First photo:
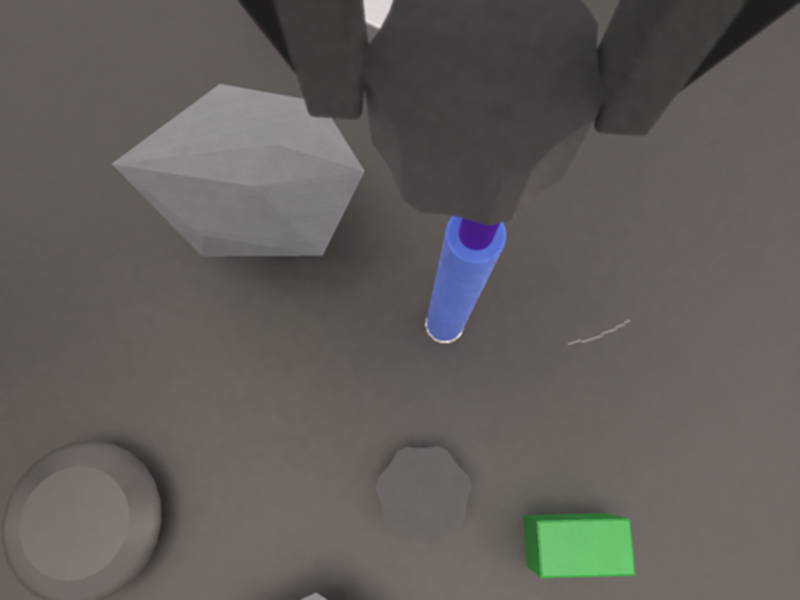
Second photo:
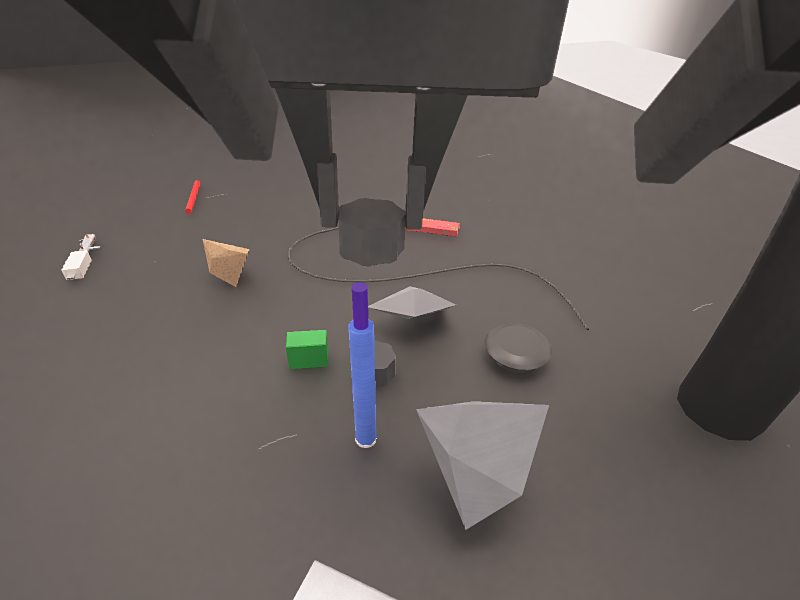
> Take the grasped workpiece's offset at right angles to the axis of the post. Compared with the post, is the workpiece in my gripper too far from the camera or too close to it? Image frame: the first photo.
It's too close to the camera.

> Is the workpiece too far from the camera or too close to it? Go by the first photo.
Too close to the camera, by 1.9 mm.

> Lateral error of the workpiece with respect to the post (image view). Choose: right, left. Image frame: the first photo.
Left

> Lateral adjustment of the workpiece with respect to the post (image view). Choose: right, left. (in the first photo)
Right
